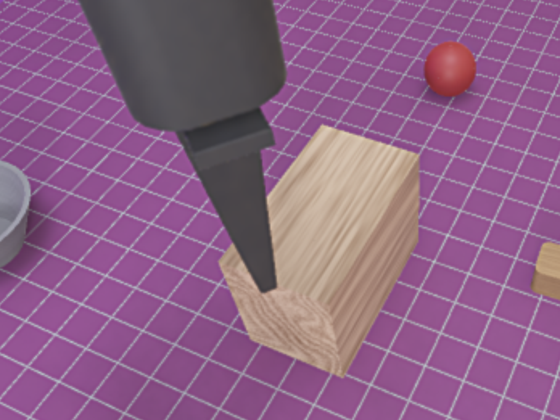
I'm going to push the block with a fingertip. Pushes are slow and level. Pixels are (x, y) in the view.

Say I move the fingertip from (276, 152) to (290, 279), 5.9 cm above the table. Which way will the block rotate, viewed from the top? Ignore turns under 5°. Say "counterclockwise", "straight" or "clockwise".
counterclockwise
